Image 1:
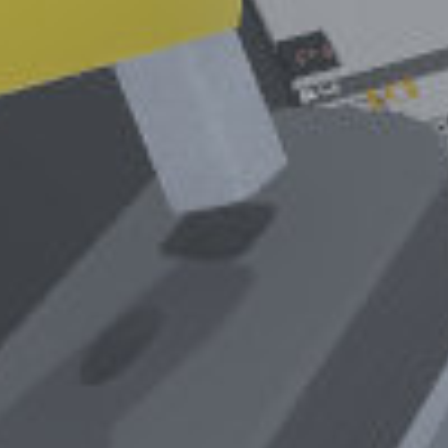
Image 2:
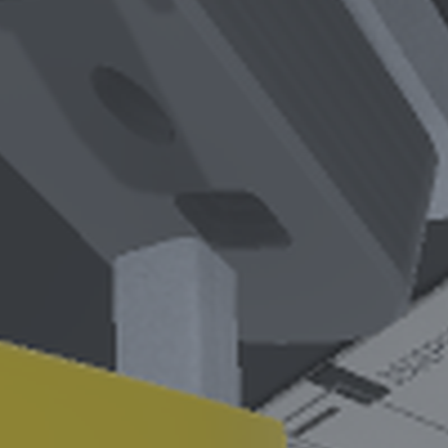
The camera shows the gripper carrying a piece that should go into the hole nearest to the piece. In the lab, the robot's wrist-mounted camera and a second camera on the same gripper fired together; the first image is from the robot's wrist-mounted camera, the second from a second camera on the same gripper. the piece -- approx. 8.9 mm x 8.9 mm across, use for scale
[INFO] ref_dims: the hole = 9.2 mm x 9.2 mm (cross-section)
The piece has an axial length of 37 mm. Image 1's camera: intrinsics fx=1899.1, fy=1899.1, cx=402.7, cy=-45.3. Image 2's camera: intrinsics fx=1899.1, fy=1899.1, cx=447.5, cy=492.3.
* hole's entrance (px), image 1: x=216, y=228
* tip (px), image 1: x=231, y=188
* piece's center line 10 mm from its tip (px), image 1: x=190, y=87
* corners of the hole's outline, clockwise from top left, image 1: x=196, y=198, x=282, y=204, x=238, y=259, x=149, y=253
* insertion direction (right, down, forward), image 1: [0.18, 0.90, 0.39]
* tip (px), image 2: x=174, y=265
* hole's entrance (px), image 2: x=230, y=221
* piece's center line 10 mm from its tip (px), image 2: x=177, y=362
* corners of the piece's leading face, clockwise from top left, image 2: x=107, y=256, x=193, y=231, x=240, y=273, x=157, y=297
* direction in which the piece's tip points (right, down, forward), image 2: [-0.08, -0.92, 0.38]
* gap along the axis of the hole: 5.5 mm
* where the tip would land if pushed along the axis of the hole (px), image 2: x=188, y=214
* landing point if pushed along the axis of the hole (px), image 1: x=244, y=240
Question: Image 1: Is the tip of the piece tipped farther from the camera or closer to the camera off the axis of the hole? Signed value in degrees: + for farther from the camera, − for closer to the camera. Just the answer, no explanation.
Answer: -13.3
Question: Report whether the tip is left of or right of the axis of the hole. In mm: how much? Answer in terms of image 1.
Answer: 2.1 mm right
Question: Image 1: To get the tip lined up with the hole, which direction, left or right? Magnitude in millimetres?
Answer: 2.1 mm left
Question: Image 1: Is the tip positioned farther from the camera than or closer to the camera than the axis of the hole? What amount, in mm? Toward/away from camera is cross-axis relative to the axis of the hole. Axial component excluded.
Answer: 3.4 mm closer
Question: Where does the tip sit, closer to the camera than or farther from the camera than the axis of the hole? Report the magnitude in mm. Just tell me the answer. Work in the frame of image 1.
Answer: 3.4 mm closer
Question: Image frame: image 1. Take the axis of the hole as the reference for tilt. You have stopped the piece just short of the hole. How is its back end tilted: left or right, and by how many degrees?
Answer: Left, 7.2°
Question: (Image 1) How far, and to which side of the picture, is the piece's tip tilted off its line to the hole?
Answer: 7.2° to the right
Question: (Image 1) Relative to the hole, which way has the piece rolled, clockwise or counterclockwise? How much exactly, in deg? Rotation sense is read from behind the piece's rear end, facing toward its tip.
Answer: 0.0°
